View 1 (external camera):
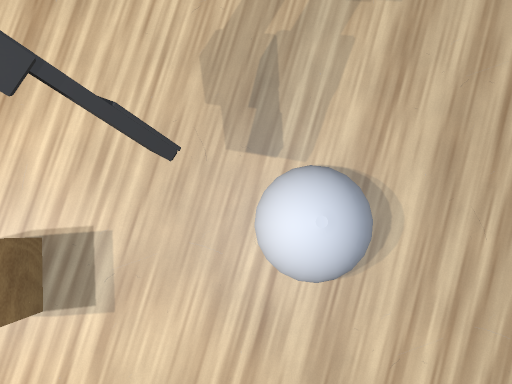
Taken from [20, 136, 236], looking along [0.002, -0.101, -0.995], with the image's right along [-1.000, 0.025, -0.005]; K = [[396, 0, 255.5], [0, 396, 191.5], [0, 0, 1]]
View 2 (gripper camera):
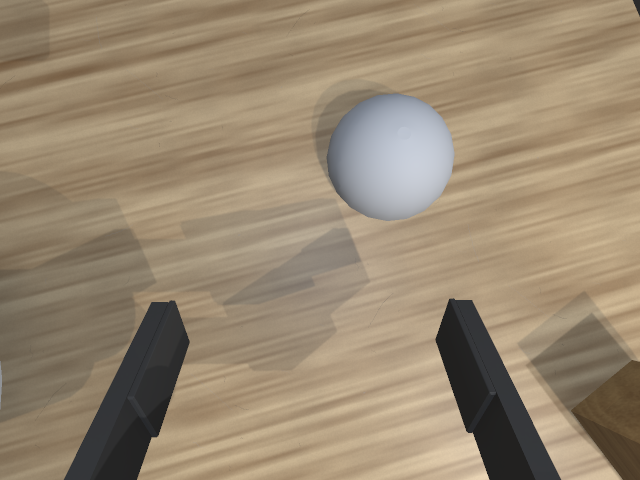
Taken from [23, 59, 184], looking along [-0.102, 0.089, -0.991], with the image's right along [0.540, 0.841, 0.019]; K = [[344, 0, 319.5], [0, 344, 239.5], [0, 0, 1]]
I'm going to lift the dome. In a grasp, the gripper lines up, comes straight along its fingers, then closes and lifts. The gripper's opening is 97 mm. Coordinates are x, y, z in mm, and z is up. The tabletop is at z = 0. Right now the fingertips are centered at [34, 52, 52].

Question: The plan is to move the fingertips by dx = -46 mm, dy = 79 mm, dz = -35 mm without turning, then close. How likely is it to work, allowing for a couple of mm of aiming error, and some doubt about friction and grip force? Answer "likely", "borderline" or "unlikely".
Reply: borderline

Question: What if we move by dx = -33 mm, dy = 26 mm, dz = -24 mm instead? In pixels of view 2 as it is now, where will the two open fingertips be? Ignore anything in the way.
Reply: [216, 223] and [427, 223]

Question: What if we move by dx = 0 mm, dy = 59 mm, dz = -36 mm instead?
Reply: [316, 247] and [511, 246]

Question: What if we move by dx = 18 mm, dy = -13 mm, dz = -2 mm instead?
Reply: [178, 382] and [438, 379]

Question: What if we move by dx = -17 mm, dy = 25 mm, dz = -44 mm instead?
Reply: [242, 257] and [430, 257]

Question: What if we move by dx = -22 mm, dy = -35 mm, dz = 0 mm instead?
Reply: [72, 323] and [333, 321]

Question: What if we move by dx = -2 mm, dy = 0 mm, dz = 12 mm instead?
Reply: [167, 319] and [450, 317]

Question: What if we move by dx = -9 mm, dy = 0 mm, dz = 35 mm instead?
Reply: [119, 306] and [469, 304]
